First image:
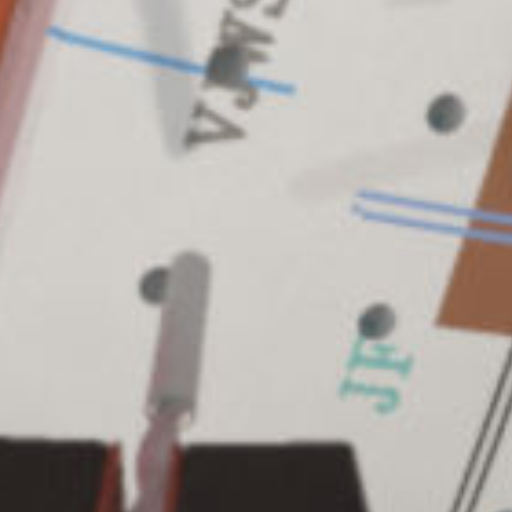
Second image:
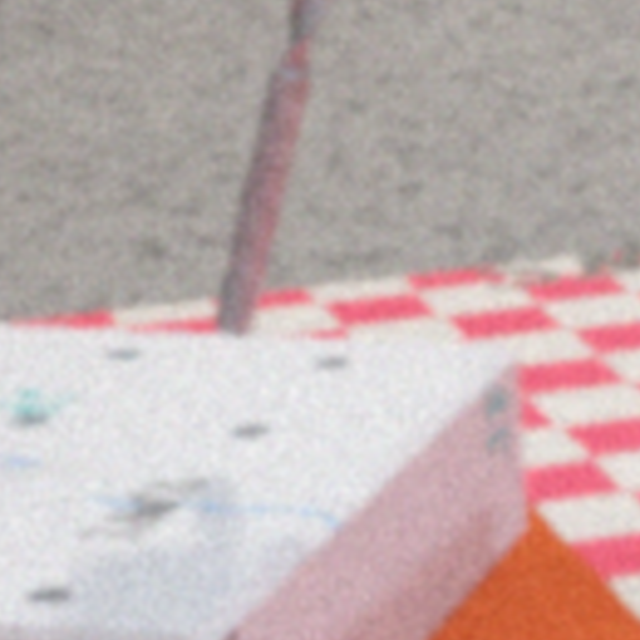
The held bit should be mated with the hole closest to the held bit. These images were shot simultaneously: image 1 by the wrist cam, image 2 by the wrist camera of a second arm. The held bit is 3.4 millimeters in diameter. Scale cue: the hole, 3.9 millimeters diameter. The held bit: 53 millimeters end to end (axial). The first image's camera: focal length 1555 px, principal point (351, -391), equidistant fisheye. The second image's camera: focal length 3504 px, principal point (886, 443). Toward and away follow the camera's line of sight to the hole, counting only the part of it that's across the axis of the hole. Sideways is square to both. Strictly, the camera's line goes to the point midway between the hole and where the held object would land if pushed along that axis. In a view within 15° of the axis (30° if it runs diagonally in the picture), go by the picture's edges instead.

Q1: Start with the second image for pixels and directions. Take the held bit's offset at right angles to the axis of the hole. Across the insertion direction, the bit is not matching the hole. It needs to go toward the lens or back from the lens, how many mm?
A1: Back from the lens, 6.6 mm.

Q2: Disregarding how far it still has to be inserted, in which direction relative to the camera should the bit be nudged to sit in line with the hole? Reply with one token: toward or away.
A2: away

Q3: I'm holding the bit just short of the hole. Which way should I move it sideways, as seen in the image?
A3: Right.

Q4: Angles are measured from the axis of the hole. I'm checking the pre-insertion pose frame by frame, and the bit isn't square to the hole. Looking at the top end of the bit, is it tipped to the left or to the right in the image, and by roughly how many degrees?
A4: To the right, about 17°
